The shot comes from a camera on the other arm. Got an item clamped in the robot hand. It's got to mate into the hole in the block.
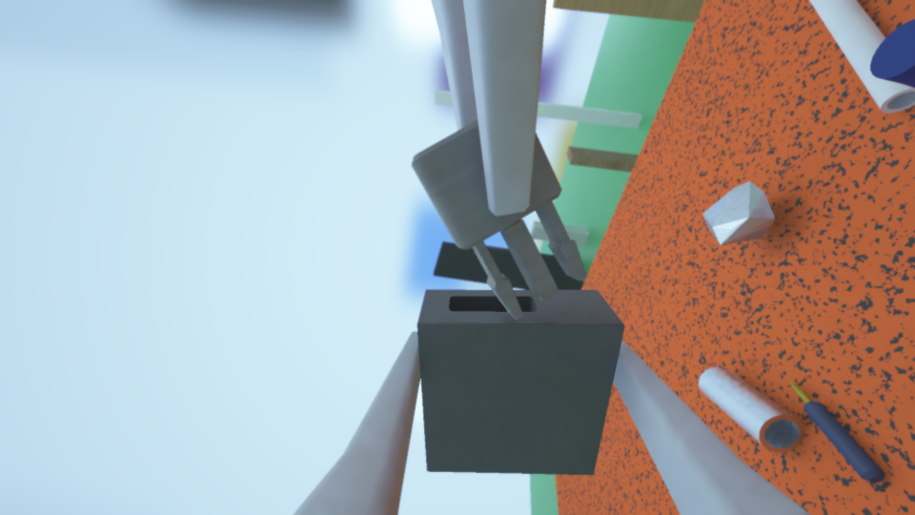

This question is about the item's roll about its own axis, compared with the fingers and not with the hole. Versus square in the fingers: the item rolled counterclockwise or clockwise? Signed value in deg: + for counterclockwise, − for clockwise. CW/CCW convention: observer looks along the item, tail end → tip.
2
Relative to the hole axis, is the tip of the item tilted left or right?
Right
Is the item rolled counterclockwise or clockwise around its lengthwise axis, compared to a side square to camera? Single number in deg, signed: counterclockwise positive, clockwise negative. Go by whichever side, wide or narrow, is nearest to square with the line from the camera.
14
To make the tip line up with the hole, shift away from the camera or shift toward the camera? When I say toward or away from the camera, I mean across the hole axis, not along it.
Away
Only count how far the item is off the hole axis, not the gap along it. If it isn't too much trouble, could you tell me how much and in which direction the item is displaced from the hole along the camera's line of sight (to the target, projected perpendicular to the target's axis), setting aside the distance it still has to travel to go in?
4 mm toward the camera
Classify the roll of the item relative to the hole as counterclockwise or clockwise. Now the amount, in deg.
Counterclockwise, 14°
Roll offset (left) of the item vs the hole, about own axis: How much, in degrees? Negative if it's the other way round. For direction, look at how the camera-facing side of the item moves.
-14
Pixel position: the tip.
(545, 293)
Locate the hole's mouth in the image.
(491, 303)
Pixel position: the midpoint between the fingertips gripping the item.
(496, 204)
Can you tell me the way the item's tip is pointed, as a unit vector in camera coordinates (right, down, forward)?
[0.48, 0.85, 0.23]
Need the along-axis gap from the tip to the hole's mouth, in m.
0.006 m
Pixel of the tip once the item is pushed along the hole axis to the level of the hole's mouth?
(543, 315)
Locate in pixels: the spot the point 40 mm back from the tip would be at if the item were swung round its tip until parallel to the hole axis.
(564, 104)
